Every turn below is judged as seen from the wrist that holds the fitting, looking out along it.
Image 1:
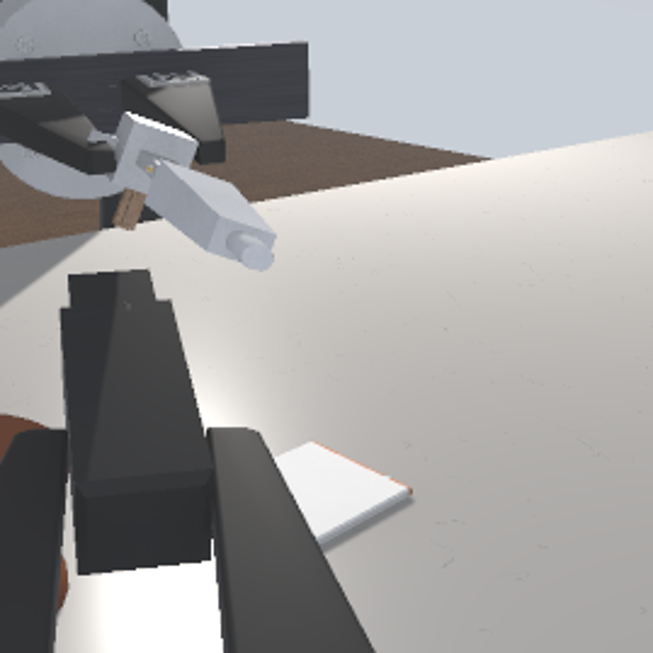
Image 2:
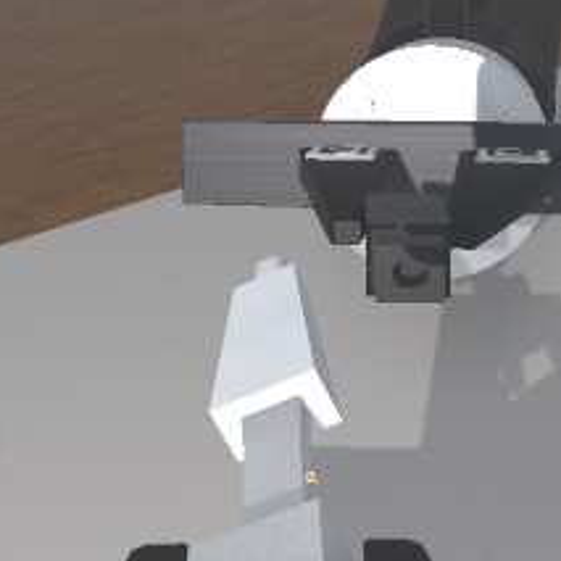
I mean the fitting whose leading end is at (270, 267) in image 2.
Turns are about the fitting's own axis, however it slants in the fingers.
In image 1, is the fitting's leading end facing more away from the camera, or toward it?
toward

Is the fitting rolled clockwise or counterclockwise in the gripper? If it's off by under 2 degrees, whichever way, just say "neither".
counterclockwise
